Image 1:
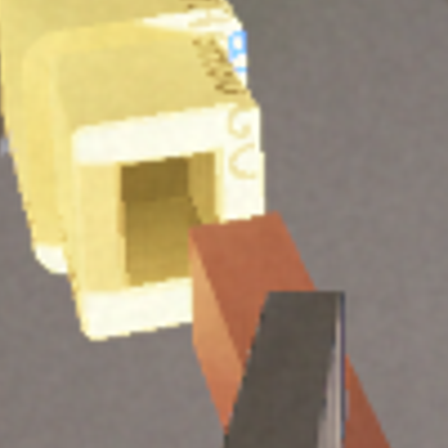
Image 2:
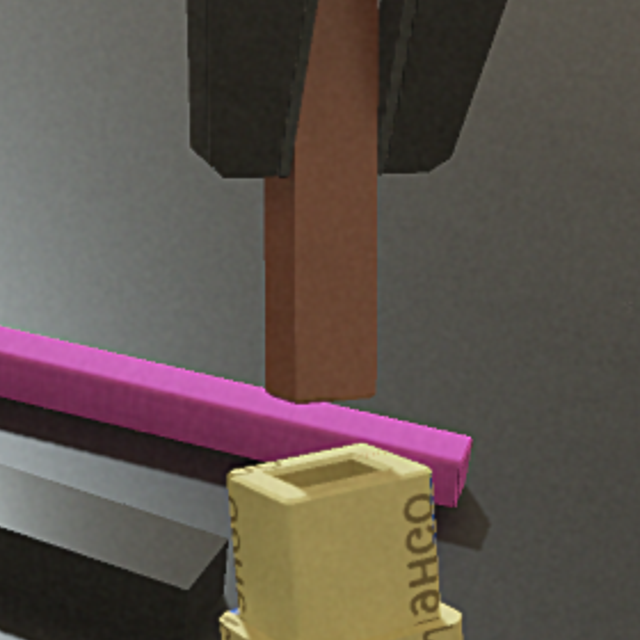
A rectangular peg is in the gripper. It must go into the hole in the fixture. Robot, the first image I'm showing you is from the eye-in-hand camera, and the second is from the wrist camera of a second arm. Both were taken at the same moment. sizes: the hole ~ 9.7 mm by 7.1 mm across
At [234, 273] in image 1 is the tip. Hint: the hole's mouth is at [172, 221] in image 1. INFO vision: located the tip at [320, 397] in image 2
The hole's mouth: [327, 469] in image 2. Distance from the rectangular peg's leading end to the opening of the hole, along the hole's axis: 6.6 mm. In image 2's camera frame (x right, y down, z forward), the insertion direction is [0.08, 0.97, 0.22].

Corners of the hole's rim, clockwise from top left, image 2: [268, 471], [352, 454], [387, 467], [301, 486]

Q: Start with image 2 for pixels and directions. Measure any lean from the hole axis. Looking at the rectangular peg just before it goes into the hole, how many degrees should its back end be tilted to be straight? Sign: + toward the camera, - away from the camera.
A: +3°

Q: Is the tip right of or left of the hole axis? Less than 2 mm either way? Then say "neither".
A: neither
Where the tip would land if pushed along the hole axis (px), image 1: [216, 233]
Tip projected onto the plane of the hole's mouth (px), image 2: [325, 460]
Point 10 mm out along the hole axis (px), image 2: [320, 372]

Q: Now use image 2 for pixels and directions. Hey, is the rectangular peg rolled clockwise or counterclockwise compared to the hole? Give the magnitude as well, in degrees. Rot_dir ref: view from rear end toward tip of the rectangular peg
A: 0°
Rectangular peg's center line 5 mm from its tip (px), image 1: [249, 311]

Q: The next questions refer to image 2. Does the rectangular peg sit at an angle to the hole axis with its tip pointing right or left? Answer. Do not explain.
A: Left

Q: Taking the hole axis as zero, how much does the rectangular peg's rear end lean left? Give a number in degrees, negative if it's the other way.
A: -4
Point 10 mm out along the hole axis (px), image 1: [196, 282]

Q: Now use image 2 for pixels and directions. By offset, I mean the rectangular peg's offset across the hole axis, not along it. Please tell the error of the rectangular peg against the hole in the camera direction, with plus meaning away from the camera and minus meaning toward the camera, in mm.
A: +3.6 mm

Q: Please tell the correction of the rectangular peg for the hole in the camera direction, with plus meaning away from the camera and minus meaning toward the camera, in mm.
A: -3.6 mm
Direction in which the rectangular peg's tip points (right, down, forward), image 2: [0.01, 0.99, 0.16]
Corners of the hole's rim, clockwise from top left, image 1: [120, 168], [216, 152], [222, 274], [128, 291]

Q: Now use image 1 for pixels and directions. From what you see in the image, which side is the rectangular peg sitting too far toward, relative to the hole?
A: The right
